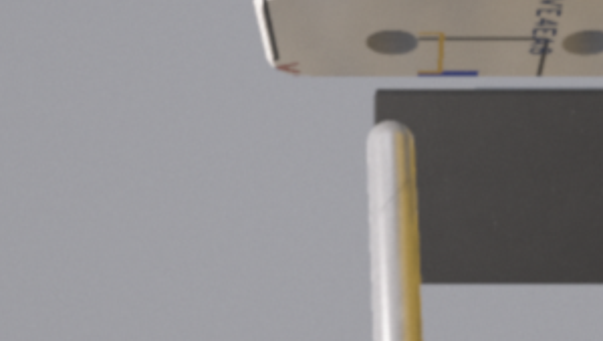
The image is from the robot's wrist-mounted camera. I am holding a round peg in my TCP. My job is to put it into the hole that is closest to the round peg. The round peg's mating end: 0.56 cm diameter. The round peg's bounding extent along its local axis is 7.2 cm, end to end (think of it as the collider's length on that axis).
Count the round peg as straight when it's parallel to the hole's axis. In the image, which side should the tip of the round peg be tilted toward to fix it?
Right

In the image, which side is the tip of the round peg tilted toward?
Left

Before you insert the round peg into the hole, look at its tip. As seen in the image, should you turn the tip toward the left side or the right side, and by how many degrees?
The right side, 3 degrees
